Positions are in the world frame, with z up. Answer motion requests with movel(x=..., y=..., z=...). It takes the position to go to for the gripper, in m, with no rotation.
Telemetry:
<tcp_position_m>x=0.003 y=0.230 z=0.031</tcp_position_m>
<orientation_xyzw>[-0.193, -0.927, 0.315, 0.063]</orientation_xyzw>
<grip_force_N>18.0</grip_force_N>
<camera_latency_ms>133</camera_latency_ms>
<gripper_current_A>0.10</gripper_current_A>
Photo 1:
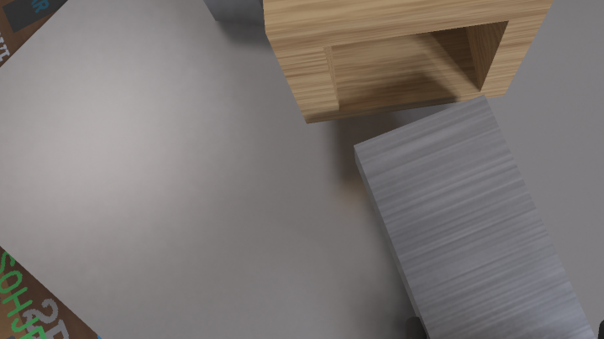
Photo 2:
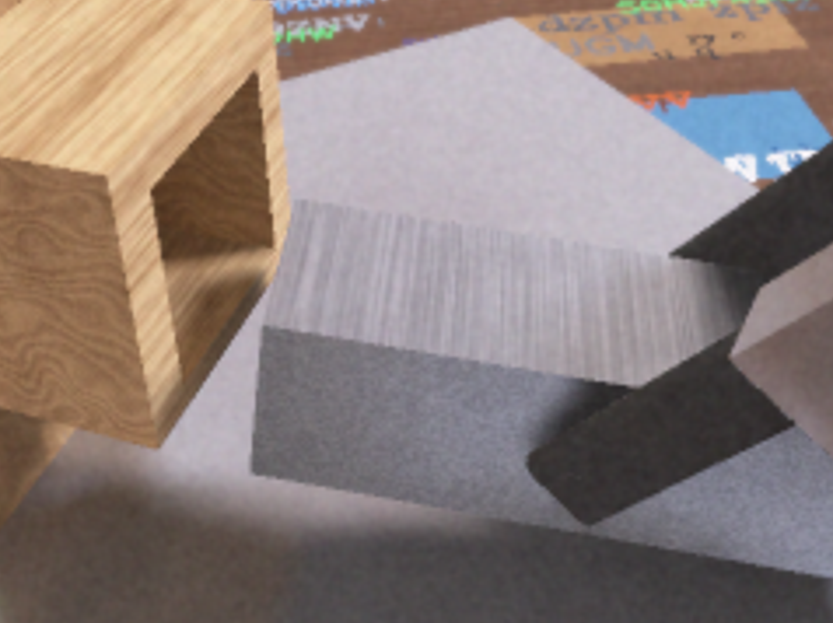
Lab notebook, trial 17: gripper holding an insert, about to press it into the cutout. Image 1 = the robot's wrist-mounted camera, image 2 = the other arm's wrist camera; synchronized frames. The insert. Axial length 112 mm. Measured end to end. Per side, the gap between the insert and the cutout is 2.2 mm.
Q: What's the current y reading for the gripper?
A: 0.230
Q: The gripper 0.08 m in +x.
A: movel(x=0.083, y=0.230, z=0.031)
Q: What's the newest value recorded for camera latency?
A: 133 ms
